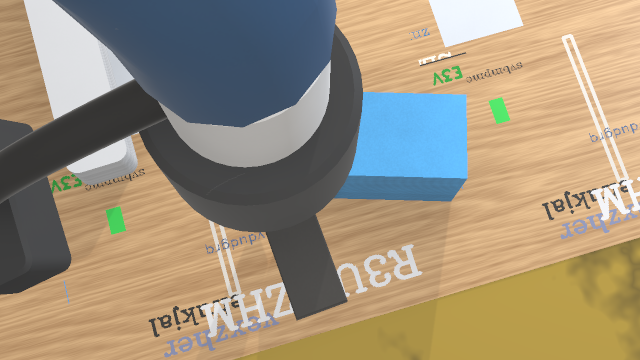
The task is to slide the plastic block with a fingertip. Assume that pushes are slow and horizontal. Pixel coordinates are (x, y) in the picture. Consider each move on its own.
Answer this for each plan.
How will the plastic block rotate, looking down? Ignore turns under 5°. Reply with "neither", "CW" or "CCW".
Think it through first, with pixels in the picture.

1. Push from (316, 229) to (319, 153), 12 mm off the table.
Center of mass: (386, 148)
Looking along the push, its line passes 31 mm left of the center of mass.
Pushing on the left turns it clockwise.
Answer: CW

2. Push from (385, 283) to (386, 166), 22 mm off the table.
Center of mass: (386, 148)
The line of the push goes through the center of mass.
That leaves almost no lever to turn it.
Answer: neither

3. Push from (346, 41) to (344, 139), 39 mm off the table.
Center of mass: (386, 148)
Looking along the push, its line passes 20 mm right of the center of mass.
Pushing on the right turns it counterclockwise.
Answer: CCW

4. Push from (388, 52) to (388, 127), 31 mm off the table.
Center of mass: (386, 148)
The line of the push goes through the center of mass.
That leaves almost no lever to turn it.
Answer: neither
